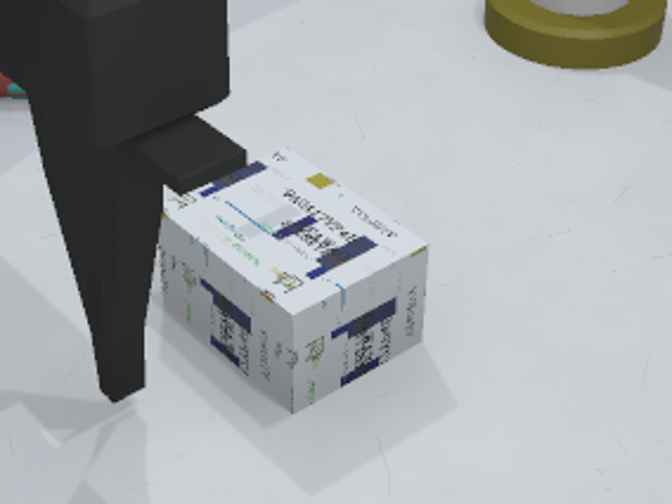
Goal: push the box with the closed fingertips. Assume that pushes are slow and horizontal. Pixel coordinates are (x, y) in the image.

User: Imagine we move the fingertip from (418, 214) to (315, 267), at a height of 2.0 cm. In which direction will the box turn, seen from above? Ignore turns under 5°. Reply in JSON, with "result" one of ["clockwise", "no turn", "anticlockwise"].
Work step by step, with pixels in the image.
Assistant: In the image, it goes mostly left.
The center of mass is at (290, 274). Projected to the push's height, it's at (290, 280).
The push's line passes through the center of mass.
Pushing left, through the center of mass, slides it with almost no turn.
Answer: {"result": "no turn"}
